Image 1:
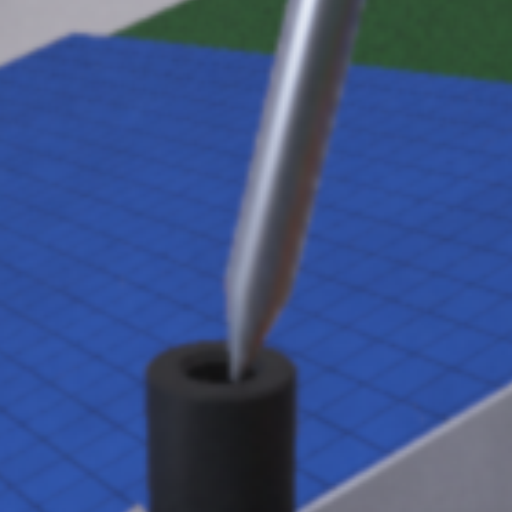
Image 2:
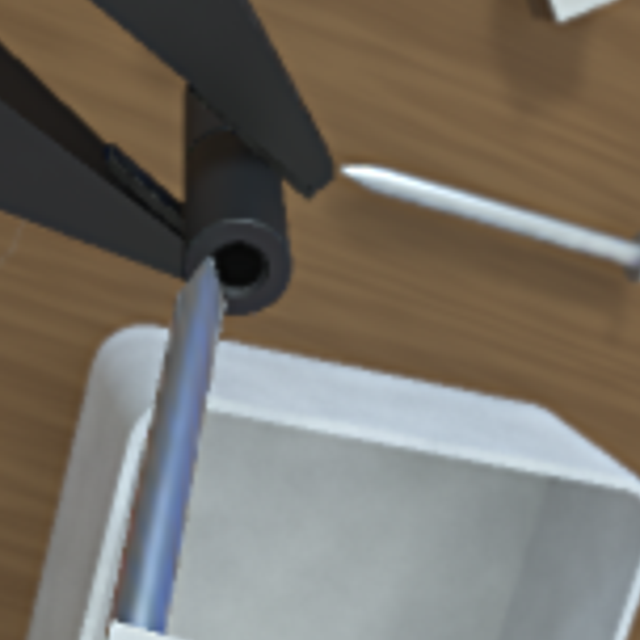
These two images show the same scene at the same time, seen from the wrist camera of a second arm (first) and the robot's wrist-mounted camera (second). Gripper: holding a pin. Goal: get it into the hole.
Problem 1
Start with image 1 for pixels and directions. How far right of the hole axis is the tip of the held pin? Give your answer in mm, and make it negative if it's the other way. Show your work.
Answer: Leading end at [236, 379], hole at [221, 366]
Gap along the axis ≈ 0.2 mm
Pushed straight in, it lands at [236, 382]
Its miss has a component of 14.5 px right
Scale that way ≈ 11.35 px/mm
Offset = 14.5 / 11.35 = 1.3 mm
Answer: 1.3
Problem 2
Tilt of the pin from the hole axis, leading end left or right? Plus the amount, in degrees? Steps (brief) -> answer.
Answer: Leading end at [236, 379]
20 mm back along its center line: [289, 158]
If it were straight, that would be at [236, 153]
The difference has a component of 52.7 px right
At about 12.24 px/mm, that's 52.7 / 12.24 = 4.3 mm
Its rear end leans asin(4.3 / 20) = 12° that way, so its leading end points left
Answer: left, 12°
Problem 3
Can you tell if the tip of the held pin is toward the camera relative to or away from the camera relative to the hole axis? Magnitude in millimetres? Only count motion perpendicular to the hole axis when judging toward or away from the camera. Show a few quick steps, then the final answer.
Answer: Image 1: leading end at [236, 379], hole at [221, 366]
Image 2: leading end at [209, 258], hole at [237, 269]
Let g be the gap along the axis, d the offset away from image 1's camera, and s the offset to the right in image 1
s ≈ 1.3 mm
In image 1 it looks -1.2 mm out along the axis: 0.92 g + 0.38 d = -1.2
In image 2 it looks -3.4 mm across the axis (right is positive): 0.68 d - 0.74 s = -3.4
Solving: g = 0.2 mm, d = -3.6 mm
Answer: toward, 3.6 mm
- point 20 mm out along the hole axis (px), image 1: [221, 145]
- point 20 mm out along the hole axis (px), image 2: [242, 351]
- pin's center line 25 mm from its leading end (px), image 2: [182, 393]
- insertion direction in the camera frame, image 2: [-0.02, -0.52, 0.85]
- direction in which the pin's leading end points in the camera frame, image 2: [0.11, -0.66, 0.75]
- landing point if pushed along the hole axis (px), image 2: [209, 257]
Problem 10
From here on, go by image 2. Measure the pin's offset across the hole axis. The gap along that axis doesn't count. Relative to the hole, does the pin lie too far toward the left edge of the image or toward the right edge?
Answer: It lies too far toward the left edge.
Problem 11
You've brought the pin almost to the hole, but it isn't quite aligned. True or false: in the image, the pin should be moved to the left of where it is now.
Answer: False
